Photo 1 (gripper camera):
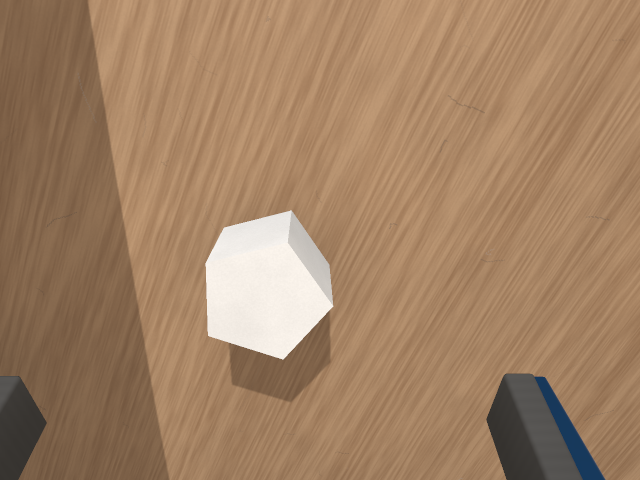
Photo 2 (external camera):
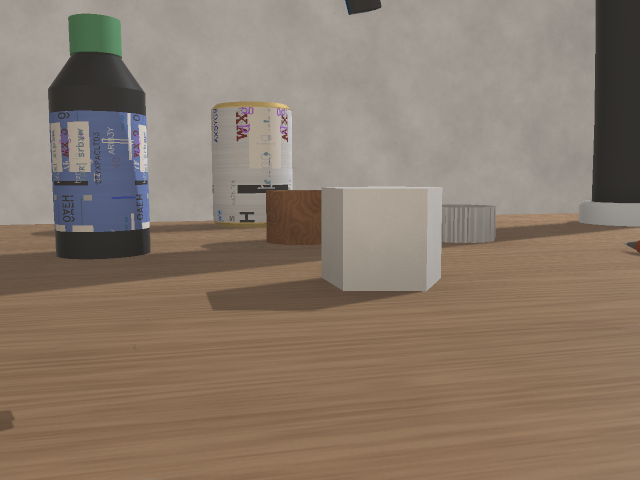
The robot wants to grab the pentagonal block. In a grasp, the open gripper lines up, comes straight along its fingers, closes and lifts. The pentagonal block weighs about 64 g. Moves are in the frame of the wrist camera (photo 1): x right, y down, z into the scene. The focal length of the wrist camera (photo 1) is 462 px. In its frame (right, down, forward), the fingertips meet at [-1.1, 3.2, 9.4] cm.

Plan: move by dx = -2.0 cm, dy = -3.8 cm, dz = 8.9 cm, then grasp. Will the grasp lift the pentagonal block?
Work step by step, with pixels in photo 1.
Open fingertips: [123, 224] and [359, 225]
Their height above the table: 2.7 cm
Way in: clear.
The fingers overlap it by 1.5 cm from their tips.
They only catch its edge, so the first finger pushes it aside.
Answer: No
